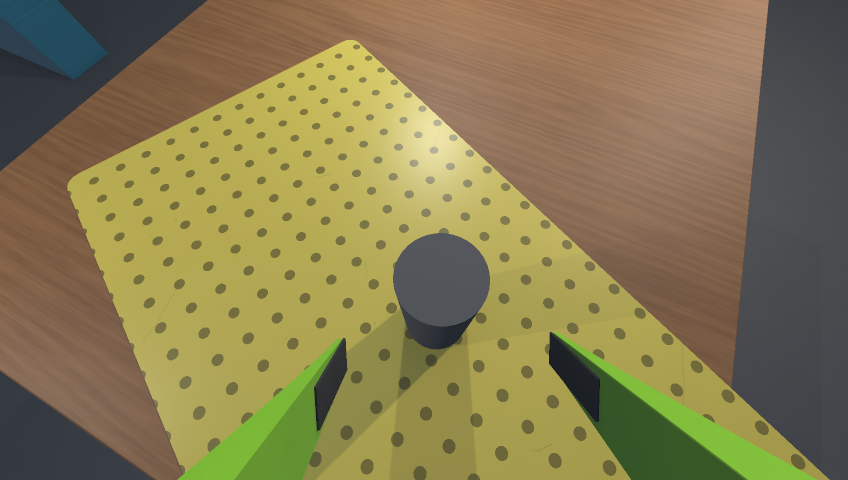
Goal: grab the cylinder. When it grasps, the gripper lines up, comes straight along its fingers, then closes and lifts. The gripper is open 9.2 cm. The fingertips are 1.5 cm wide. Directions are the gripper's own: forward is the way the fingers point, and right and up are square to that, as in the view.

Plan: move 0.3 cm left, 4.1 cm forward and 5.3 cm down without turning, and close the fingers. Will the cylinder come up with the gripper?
No.
